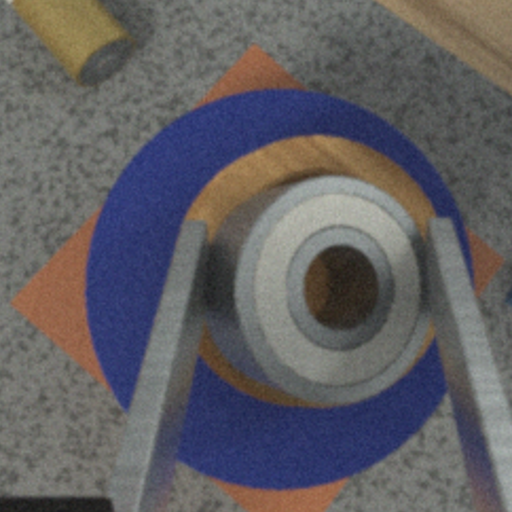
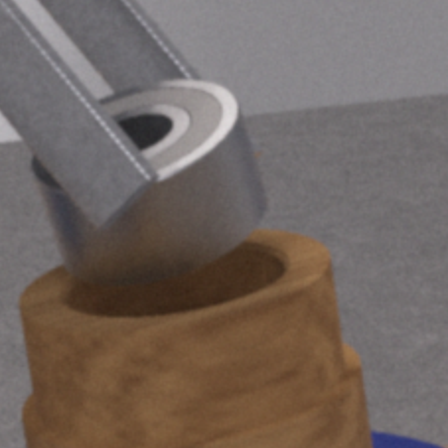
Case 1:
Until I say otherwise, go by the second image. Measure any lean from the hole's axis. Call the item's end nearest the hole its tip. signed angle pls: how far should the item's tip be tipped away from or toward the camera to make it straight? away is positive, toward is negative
-12.2°
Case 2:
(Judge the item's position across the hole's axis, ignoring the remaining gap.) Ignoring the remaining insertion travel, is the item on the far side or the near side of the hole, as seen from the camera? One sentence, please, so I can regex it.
It is on the far side.
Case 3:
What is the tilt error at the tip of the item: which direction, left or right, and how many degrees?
Right, 8.7°
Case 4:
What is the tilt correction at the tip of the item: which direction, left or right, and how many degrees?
Left, 8.7°
